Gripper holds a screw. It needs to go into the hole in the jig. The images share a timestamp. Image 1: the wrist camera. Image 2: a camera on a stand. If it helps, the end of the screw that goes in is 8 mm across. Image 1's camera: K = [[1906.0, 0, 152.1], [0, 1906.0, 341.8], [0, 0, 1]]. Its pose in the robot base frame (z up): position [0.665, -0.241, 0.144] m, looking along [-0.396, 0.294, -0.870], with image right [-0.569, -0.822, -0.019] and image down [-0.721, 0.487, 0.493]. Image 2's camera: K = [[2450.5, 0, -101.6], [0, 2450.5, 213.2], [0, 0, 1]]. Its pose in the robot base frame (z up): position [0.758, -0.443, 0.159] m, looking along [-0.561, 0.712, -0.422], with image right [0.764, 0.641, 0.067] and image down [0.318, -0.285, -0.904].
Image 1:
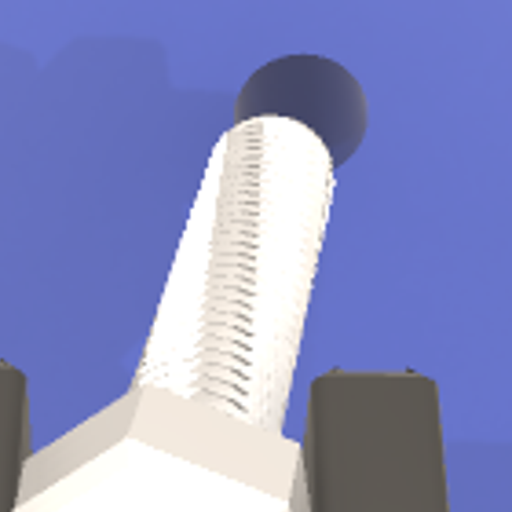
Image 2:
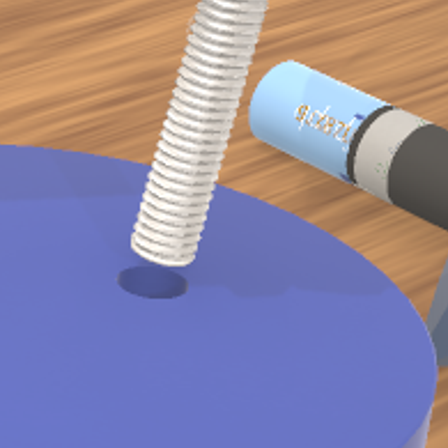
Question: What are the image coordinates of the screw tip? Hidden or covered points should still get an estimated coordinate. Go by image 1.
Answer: [273, 171]

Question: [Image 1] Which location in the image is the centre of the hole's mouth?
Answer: [300, 117]

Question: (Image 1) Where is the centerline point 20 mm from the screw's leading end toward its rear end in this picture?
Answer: [232, 315]

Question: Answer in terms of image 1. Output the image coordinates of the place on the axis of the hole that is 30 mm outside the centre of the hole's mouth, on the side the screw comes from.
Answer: [329, 351]

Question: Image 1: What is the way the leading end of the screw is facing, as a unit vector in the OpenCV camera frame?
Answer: [0.17, -0.47, 0.87]

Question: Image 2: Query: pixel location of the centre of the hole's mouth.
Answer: [152, 282]

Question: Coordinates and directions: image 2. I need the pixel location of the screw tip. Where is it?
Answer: [161, 252]

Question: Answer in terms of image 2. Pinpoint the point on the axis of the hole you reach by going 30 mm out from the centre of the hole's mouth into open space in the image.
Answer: [181, 45]

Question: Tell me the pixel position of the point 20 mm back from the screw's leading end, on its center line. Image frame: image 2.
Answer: [205, 98]

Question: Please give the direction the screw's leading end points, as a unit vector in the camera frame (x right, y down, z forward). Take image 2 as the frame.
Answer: [-0.21, 0.89, 0.40]

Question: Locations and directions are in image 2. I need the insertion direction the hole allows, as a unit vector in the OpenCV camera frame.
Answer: [-0.07, 0.90, 0.42]

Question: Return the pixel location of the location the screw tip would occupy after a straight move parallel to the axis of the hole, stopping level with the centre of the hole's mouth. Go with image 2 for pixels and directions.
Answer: [158, 271]

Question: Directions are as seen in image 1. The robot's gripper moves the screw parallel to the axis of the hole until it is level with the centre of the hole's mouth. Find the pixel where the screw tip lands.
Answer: [271, 154]

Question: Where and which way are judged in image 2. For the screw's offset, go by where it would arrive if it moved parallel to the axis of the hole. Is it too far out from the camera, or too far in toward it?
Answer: Too far out from the camera, 3.1 mm.

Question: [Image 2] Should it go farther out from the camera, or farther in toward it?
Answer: Farther in toward the camera, 3.1 mm.

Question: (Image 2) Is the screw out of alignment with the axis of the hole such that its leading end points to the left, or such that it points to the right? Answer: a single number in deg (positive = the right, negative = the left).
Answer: -8

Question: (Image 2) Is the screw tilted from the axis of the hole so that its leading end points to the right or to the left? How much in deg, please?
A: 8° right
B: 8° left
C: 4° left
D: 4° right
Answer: B

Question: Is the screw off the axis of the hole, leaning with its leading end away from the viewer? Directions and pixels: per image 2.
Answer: no

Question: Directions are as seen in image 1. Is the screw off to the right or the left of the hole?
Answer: It's off to the left.
